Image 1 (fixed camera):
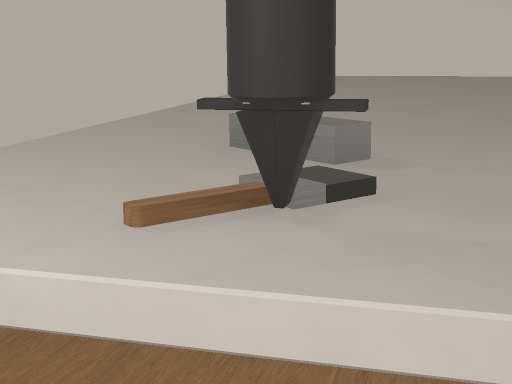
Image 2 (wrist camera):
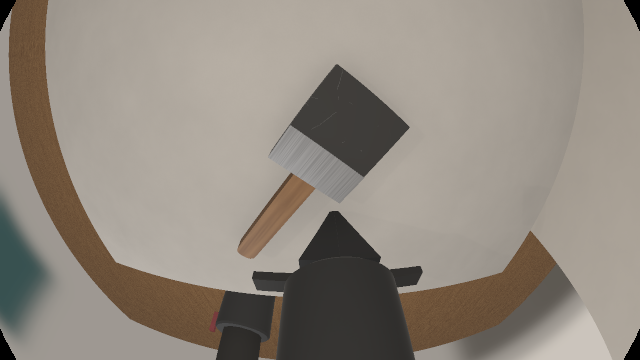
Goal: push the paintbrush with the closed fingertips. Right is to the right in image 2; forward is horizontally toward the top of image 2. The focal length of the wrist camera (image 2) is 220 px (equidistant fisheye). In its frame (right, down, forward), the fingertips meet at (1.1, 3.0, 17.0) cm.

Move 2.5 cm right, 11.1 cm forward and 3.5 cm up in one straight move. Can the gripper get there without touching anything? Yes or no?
No

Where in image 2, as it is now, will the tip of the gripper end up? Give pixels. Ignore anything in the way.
(401, 67)

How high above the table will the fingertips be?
4.1 cm
